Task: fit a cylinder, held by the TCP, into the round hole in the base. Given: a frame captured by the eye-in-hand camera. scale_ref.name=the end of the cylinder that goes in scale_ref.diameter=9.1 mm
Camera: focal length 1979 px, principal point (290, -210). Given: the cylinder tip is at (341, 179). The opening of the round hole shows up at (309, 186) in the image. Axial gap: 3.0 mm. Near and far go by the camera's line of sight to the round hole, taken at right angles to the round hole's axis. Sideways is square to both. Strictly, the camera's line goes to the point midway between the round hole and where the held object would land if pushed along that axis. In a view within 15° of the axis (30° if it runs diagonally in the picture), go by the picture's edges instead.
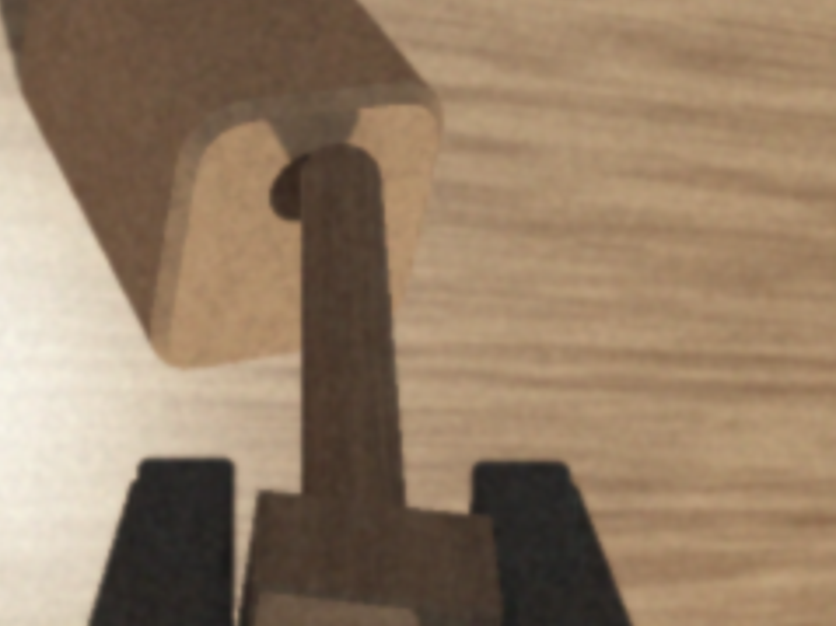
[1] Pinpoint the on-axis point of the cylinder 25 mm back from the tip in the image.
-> (345, 304)

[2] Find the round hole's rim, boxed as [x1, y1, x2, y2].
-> [269, 150, 349, 222]

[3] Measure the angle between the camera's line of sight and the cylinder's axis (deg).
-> 29

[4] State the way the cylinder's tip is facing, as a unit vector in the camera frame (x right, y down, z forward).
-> [0.01, -0.31, 0.95]

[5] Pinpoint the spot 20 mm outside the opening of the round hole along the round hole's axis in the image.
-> (386, 300)

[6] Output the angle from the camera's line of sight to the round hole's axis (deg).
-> 45

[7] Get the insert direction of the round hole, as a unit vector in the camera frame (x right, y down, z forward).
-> [-0.40, -0.43, 0.81]

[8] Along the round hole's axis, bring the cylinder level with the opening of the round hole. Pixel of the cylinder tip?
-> (330, 163)

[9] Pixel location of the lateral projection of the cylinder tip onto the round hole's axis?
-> (320, 202)

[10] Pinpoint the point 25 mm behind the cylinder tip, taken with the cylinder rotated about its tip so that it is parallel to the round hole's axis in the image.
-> (444, 324)

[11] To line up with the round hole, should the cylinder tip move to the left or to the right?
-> Left

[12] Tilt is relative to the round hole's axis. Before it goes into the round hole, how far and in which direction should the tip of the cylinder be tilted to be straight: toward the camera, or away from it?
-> 20° toward the camera

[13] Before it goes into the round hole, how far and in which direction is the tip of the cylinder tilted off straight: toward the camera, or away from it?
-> 20° away from the camera
